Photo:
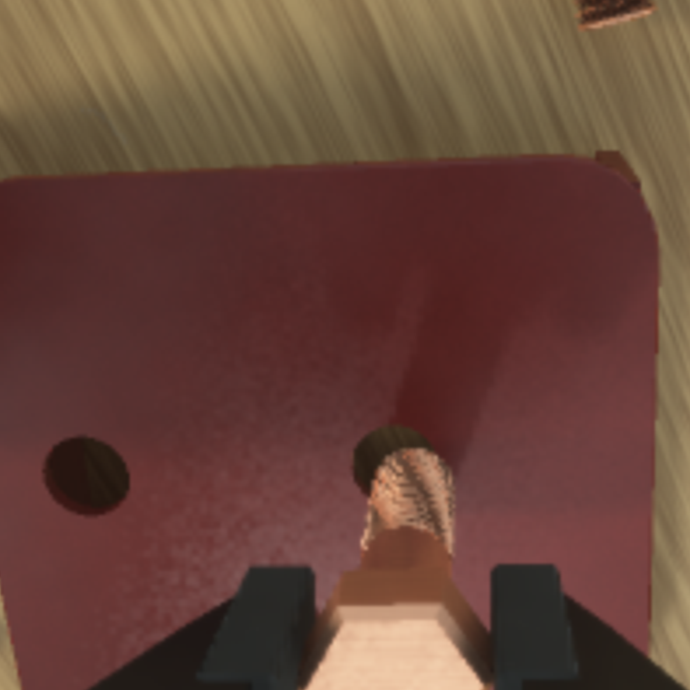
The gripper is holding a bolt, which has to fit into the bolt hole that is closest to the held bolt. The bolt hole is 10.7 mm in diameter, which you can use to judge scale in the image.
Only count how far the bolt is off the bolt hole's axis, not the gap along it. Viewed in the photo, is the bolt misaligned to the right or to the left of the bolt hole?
Right

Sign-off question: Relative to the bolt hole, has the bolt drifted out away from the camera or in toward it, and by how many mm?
Out away from the camera, 1 mm

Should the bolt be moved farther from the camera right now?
No

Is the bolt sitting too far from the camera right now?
Yes
